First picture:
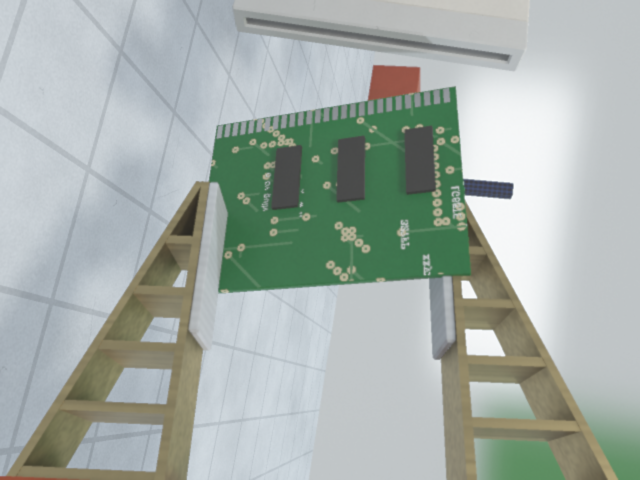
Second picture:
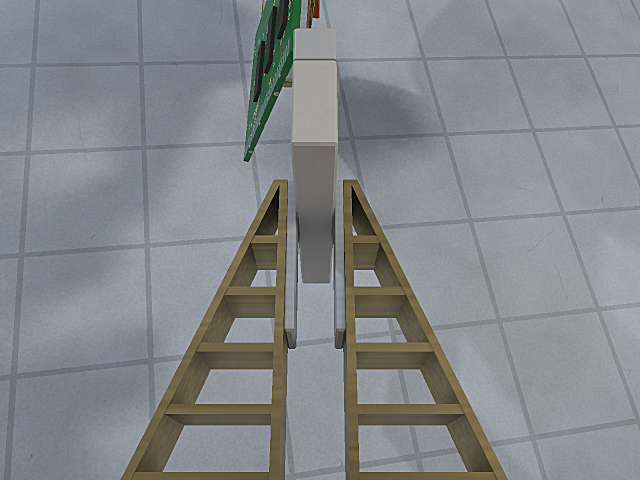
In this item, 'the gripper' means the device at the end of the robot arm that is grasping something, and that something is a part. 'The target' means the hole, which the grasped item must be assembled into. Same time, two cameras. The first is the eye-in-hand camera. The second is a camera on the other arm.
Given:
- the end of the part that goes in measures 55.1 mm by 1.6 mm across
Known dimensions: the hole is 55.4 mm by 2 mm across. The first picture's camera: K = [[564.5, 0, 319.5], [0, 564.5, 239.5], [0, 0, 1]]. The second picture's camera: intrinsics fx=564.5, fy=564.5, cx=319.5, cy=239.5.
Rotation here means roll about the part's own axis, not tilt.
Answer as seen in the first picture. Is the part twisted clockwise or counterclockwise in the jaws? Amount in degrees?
Counterclockwise, 17 degrees
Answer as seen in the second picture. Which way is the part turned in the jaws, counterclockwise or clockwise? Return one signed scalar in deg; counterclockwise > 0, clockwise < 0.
-17
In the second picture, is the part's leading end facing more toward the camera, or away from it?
Toward
